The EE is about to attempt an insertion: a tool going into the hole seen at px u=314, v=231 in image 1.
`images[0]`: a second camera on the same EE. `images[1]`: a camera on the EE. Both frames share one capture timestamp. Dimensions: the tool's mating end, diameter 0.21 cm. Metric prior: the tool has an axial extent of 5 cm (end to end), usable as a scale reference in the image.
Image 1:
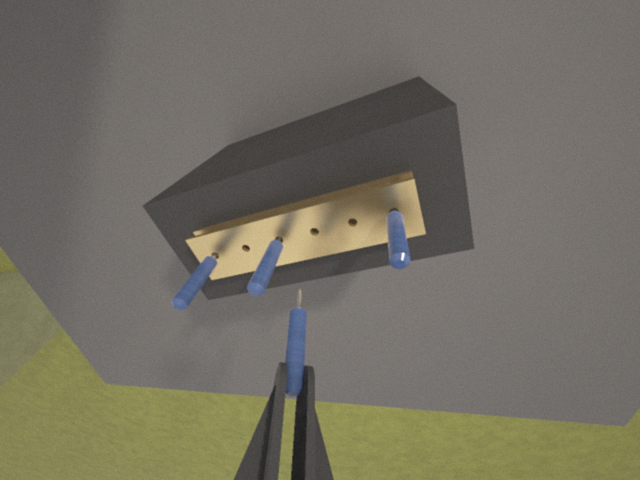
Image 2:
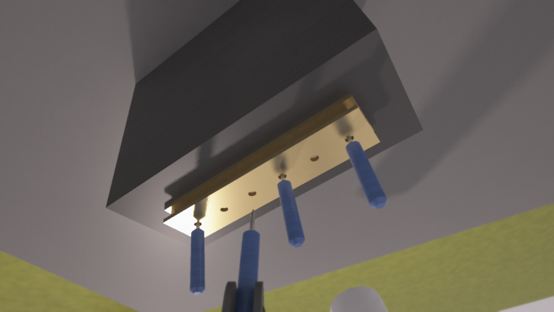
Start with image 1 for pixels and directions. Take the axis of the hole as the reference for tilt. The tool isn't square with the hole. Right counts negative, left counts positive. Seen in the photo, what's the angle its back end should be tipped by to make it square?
9°

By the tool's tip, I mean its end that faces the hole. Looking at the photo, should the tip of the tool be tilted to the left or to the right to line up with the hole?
To the right.

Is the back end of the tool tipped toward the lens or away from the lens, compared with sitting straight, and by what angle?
Away from the lens, 5°

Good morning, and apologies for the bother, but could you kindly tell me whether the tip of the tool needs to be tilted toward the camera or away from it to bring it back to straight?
Away

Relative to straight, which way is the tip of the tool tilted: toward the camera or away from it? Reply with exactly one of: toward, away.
toward

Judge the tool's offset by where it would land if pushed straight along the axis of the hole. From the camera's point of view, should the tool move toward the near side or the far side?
Toward the near side.

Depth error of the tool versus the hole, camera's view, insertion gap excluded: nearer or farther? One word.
farther

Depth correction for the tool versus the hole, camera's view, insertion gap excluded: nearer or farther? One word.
nearer
